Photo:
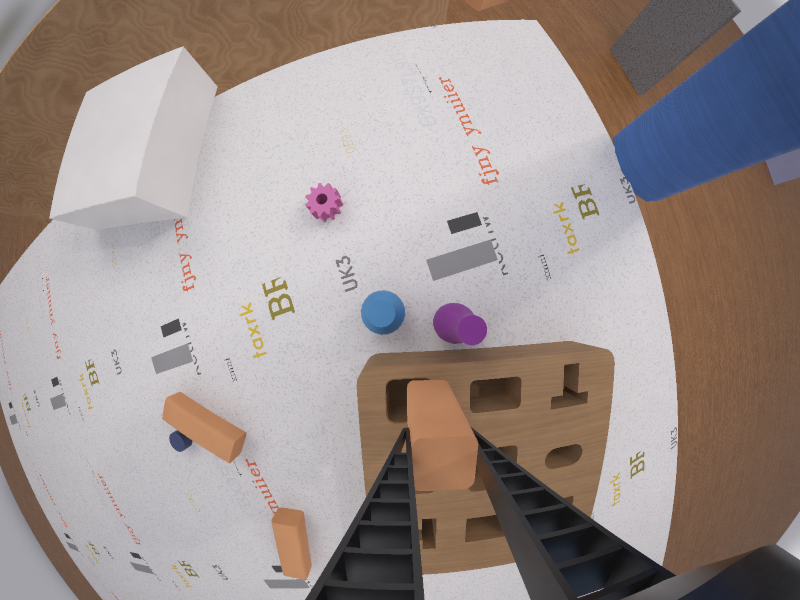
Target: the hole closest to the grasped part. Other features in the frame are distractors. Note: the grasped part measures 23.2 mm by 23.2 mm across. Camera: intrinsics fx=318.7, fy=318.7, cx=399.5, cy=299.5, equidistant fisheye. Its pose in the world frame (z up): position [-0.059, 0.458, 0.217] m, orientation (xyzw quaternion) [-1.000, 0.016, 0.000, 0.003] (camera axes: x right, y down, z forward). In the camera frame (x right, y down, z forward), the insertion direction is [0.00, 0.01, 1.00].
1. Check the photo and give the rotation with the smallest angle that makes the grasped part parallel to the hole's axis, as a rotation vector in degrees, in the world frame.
[-3, 0, 0]

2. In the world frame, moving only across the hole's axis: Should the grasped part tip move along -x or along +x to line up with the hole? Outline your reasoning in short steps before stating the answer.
Move right ≈ -10.1 mm, along [0.99, 0.16, 0.00]
Move farther from the camera ≈ -1.0 mm, along [0.16, -0.99, 0.00]
x: -10.1 × 0.99 + -1.0 × 0.16 = -10.2 mm
Final answer: -x

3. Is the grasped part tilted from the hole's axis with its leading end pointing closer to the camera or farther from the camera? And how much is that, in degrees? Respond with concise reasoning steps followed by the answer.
Leading end at (428, 399)
50 mm back along its center line: (438, 442)
If it were straight, that would be at (438, 436)
The difference has a component of 5.4 px farther from the camera
At about 2.17 px/mm, that's 5.4 / 2.17 = 2.5 mm
Its rear end leans asin(2.5 / 50) = 3° that way, so its leading end points closer to the camera
Final answer: 3° closer

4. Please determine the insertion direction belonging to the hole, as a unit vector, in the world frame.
[0.00, 0.00, -1.00]
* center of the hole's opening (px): (409, 401)
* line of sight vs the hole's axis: 18°
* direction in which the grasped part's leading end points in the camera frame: [0.00, -0.04, 1.00]
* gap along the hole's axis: 0.8 mm
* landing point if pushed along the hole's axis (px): (428, 399)
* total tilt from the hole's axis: 3°
